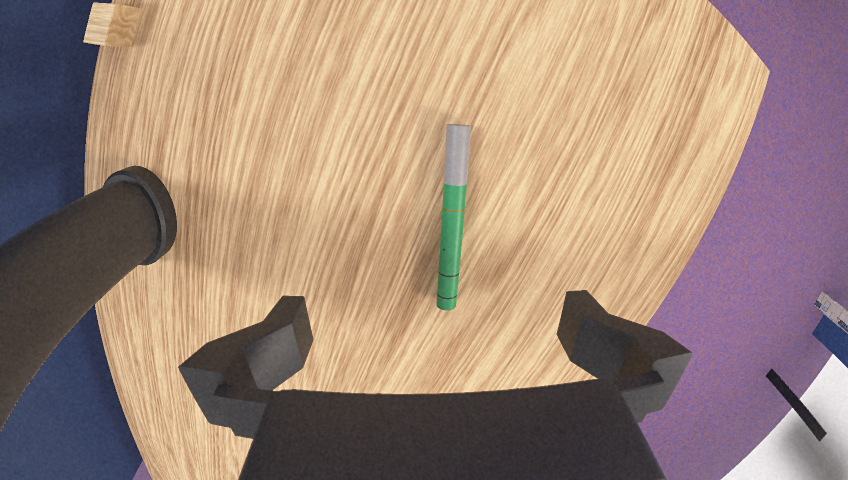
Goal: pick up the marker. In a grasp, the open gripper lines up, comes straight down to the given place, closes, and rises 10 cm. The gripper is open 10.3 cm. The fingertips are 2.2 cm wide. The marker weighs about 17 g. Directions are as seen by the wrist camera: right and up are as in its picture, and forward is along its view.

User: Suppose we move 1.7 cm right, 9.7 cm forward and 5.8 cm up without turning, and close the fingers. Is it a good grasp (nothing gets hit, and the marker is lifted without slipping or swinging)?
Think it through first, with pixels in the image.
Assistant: Open fingertips: [379, 201] and [530, 200]
Their height above the table: 2.0 cm
Way in: clear.
Between the pads: nothing. They close 0.4 cm short of it.
Answer: No

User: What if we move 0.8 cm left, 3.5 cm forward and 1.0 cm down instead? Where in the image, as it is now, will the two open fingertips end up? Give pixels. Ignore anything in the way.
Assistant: [316, 323] and [519, 320]

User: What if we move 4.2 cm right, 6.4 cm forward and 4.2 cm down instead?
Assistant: [417, 366] and [580, 355]

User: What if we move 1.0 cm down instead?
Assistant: [310, 343] and [559, 338]

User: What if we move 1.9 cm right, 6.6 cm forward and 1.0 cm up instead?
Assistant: [377, 278] and [550, 274]

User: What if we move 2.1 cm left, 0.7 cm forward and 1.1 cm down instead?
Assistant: [271, 337] and [508, 338]

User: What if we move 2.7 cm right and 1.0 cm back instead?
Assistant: [371, 328] and [628, 314]

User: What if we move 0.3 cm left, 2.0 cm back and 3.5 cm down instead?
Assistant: [293, 419] and [565, 413]

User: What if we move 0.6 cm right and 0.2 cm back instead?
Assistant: [321, 321] and [575, 314]
